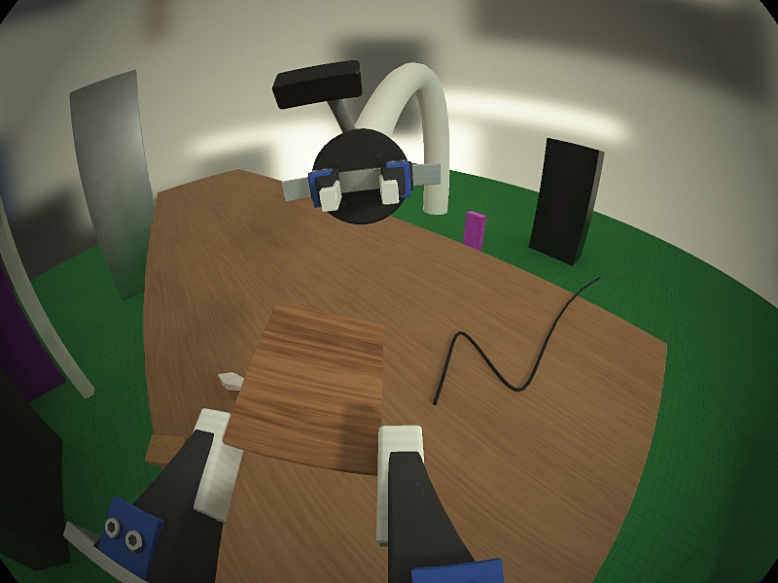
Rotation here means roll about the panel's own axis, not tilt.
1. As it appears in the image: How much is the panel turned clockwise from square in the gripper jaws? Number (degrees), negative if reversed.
+17

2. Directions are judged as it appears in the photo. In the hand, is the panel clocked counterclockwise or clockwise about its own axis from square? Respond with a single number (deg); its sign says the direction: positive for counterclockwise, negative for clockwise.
-17
